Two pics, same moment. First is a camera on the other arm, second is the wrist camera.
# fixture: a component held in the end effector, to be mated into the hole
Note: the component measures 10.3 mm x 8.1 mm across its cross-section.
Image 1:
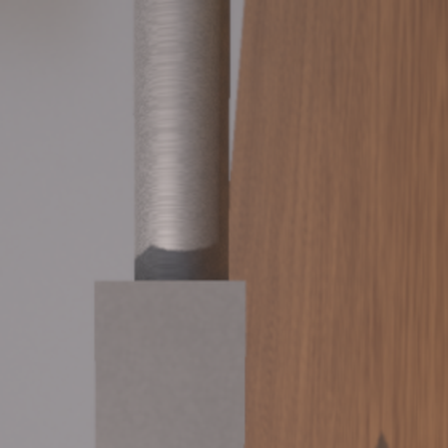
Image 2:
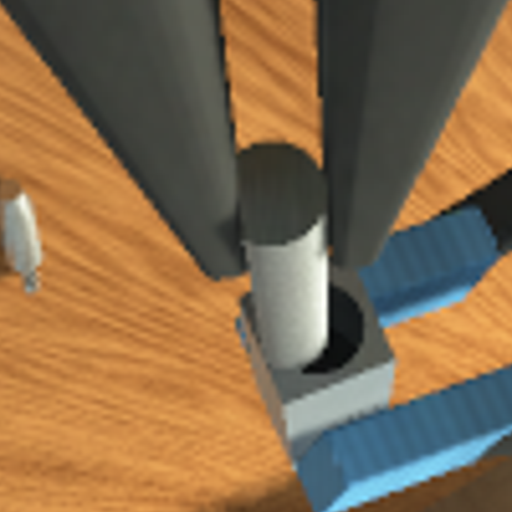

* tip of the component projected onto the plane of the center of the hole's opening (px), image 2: (286, 328)
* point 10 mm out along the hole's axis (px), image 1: (169, 186)
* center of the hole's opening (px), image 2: (316, 327)
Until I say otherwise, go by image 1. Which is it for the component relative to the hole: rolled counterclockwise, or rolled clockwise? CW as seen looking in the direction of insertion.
clockwise
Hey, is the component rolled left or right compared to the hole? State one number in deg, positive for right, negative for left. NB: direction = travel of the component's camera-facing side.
-18
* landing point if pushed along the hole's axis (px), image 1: (181, 282)
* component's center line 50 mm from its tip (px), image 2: (272, 203)
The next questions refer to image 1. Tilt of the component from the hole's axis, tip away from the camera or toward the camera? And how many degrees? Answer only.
0 deg
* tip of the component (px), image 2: (286, 328)
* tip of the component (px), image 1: (181, 281)
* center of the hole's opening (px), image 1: (169, 282)
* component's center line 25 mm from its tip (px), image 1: (182, 45)
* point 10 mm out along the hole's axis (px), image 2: (315, 307)
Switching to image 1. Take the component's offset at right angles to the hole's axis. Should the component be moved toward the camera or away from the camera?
toward the camera
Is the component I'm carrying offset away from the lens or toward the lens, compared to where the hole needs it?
It's offset away from the lens.
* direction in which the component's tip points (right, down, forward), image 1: [0.00, 1.00, 0.10]
